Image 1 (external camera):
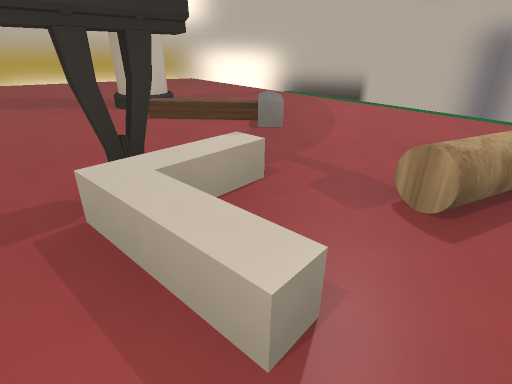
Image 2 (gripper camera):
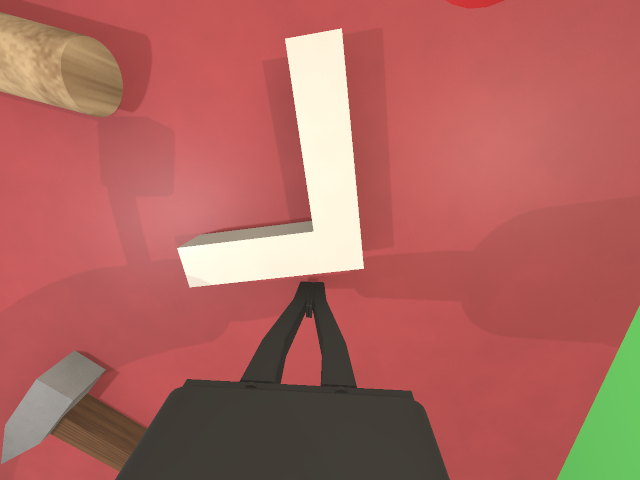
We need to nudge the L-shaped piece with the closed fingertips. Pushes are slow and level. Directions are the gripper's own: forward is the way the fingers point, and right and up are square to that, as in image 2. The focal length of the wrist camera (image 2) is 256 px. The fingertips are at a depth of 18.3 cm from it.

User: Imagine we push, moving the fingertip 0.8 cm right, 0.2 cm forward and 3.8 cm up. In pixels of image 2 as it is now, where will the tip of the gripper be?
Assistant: (325, 237)

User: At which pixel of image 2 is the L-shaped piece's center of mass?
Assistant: (297, 204)

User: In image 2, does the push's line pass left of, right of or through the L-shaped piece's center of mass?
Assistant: Right of it

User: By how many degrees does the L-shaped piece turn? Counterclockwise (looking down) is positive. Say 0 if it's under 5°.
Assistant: 6

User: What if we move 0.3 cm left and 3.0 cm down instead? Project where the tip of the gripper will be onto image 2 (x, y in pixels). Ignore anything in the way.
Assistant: (308, 321)

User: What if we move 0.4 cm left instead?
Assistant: (305, 287)

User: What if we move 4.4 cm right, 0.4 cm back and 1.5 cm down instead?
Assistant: (372, 310)

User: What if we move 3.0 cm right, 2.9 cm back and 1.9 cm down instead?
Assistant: (356, 340)

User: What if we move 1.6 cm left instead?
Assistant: (289, 286)
